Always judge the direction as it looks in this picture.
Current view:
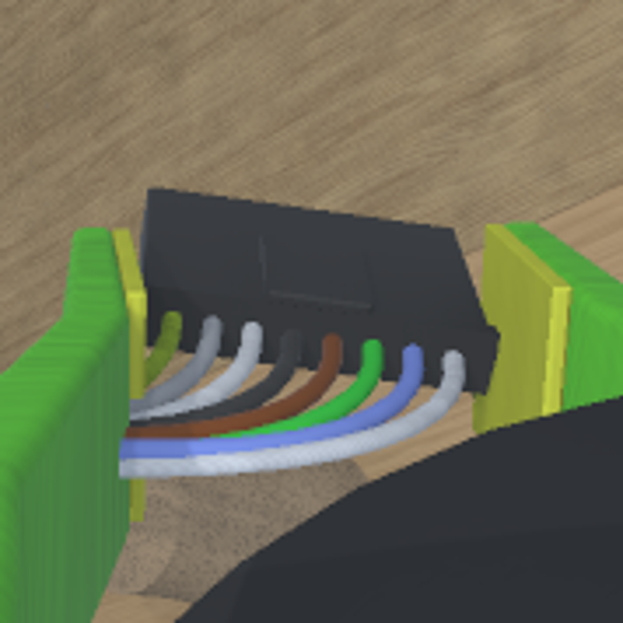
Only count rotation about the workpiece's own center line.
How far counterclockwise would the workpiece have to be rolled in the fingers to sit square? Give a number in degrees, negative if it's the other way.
7
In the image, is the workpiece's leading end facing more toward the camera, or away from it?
Away
